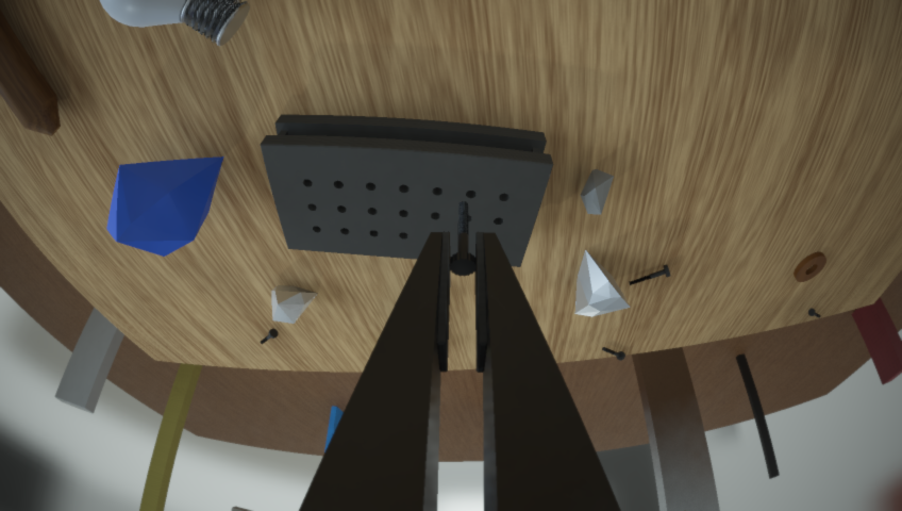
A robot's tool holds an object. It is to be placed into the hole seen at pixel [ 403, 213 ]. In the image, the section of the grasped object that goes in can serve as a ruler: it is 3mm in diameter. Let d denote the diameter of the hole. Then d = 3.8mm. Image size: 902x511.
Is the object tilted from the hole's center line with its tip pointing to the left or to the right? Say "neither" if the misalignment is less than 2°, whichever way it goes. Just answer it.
neither
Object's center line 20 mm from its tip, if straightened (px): (463, 253)

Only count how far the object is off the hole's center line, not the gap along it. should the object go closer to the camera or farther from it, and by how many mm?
farther from the camera, 26.5 mm

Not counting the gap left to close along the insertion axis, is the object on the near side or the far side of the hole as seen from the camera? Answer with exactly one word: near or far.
near
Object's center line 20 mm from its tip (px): (463, 254)

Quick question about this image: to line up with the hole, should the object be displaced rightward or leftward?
It should be displaced leftward.

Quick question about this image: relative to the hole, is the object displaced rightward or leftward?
It's displaced rightward.
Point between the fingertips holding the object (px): (462, 249)
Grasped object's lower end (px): (463, 204)
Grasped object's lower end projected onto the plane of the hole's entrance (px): (463, 162)
